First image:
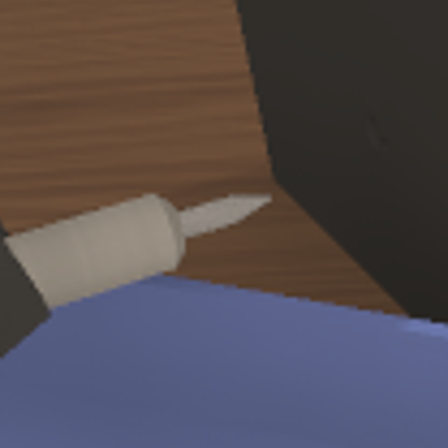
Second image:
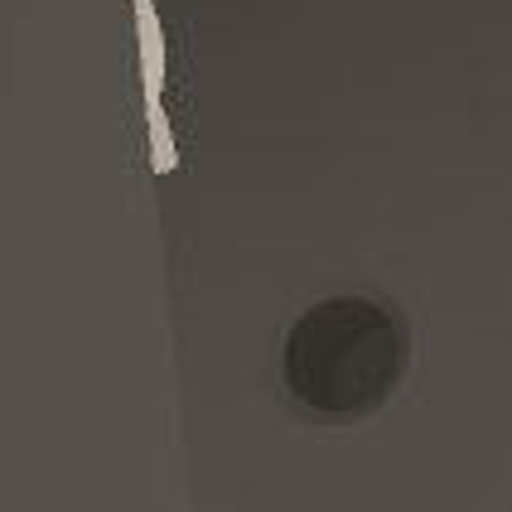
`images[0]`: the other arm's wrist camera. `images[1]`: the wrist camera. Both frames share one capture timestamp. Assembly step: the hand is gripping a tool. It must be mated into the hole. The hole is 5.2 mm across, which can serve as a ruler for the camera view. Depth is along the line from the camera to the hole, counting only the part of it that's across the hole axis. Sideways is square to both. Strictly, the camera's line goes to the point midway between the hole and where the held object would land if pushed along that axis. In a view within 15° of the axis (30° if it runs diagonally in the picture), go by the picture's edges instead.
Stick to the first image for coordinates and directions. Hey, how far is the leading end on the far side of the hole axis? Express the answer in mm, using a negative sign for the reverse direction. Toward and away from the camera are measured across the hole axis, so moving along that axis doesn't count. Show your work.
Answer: The first image: leading end at (271, 197), hole at (374, 131)
The second image: leading end at (170, 162), hole at (334, 350)
Let g be the gap along the axis, d the offset away from the first image's camera, and s the offset downward in the first image
s ≈ 3.0 mm
In the first image it looks 17.7 mm out along the axis: 0.94 g + 0.34 d = 17.7
In the second image it looks -3.2 mm across the axis (down is positive): -0.9 d - 0.43 s = -3.2
Solving: g = 18.1 mm, d = 2.1 mm
So: 2.1
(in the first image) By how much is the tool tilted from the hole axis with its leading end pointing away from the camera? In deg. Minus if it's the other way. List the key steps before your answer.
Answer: If it were straight, the tool would be seen about 74° from end-on
It's seen about 75° from end-on
Its rear end leans 75 - 74 = 1° away from the camera, so its leading end points toward the camera
So: -1
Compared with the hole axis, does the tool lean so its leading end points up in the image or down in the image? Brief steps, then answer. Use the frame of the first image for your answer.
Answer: Leading end at (271, 197)
30 mm back along its center line: (69, 260)
If it were straight, that would be at (77, 281)
The difference has a component of 22.1 px up in the image
At about 7.15 px/mm, that's 22.1 / 7.15 = 3.1 mm
Its rear end leans asin(3.1 / 30) = 6° that way, so its leading end points down in the image
So: Down
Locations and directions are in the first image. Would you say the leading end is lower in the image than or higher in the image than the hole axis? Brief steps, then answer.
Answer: Leading end at (271, 197), hole at (374, 131)
Gap along the axis ≈ 18.0 mm
Pushed straight in, it lands at (377, 151)
Its miss has a component of 19.8 px down in the image
Scale that way ≈ 6.58 px/mm
Offset = 19.8 / 6.58 = 3.0 mm
So: Lower
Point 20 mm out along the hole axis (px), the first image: (254, 182)
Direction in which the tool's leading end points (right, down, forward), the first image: [0.85, -0.27, 0.45]
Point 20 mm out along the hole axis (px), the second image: (139, 240)
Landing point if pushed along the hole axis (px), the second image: (341, 268)
